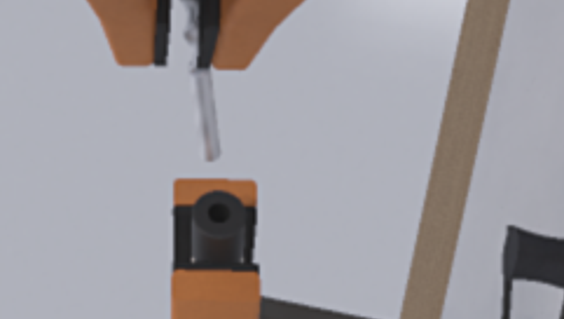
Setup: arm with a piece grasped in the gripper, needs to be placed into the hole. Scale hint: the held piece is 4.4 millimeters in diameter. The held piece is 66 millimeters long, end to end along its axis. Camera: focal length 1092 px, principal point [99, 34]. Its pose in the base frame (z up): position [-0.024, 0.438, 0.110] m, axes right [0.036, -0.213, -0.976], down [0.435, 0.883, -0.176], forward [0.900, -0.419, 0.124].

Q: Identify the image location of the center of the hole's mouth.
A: [219, 213]
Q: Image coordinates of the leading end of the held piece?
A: [210, 154]
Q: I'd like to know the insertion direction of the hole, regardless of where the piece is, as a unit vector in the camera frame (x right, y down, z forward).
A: [0.06, 0.62, 0.78]
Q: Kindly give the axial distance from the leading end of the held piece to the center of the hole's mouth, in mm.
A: 12.9
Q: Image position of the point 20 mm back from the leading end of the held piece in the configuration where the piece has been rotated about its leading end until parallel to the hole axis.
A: [211, 97]
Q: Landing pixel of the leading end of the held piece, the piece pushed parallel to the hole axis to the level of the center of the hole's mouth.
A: [209, 186]
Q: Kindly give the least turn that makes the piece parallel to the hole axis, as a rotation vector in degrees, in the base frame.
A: [1, -5, 0]
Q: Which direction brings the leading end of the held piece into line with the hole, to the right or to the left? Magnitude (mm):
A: 2.2 mm right
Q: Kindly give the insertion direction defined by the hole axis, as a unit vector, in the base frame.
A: [0.97, 0.21, -0.08]
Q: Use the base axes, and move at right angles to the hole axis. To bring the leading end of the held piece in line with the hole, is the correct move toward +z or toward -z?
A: -z
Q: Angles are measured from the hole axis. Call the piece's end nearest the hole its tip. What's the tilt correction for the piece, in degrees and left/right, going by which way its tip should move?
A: 5° left
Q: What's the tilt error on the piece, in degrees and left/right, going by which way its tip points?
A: 5° right
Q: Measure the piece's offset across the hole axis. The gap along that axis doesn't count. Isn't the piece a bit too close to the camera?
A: No
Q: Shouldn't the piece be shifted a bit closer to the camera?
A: Yes
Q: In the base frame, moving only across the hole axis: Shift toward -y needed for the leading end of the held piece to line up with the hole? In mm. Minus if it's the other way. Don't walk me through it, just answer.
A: -5.7
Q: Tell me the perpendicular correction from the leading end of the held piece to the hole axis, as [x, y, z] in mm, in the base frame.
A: [-1.4, 5.7, -2.9]
